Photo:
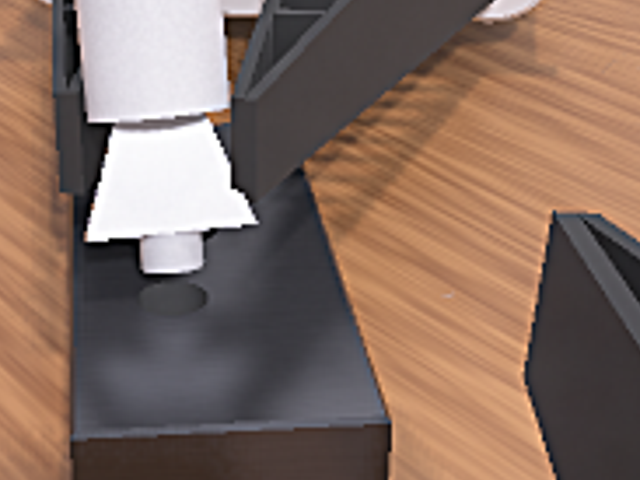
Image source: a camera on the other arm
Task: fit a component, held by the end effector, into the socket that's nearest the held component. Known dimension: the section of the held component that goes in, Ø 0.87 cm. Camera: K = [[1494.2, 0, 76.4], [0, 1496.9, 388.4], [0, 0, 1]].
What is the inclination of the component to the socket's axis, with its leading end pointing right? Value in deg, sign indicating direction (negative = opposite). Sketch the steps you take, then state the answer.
Leading end at (172, 268)
30 mm back along its center line: (152, 47)
If it were straight, that would be at (167, 58)
The difference has a component of 14.9 px left
At about 7.66 px/mm, that's 14.9 / 7.66 = 1.9 mm
Its top leans asin(1.9 / 30) = 4° that way, so its leading end points right
So: 4
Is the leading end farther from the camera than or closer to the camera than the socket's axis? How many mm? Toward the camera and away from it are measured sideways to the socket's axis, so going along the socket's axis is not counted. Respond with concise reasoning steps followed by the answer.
Leading end at (172, 268), socket at (173, 298)
Gap along the axis ≈ 3.0 mm
Pushed straight in, it lands at (173, 287)
Its miss has a component of 10.4 px farther from the camera
Scale that way ≈ 3.4 px/mm
Offset = 10.4 / 3.4 = 3.1 mm
So: Farther, 3.1 mm
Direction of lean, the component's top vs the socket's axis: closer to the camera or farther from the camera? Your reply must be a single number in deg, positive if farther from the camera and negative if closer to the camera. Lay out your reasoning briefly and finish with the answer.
If it were straight, the component would be seen about 63° from end-on
It's seen about 81° from end-on
Its top leans 81 - 63 = 18° farther from the camera, so its leading end points closer to the camera
So: 18
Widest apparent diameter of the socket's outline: 71 px
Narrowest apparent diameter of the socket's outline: 34 px
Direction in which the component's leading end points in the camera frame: [0.11, 0.97, 0.23]
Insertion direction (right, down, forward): [0.06, 0.85, 0.52]
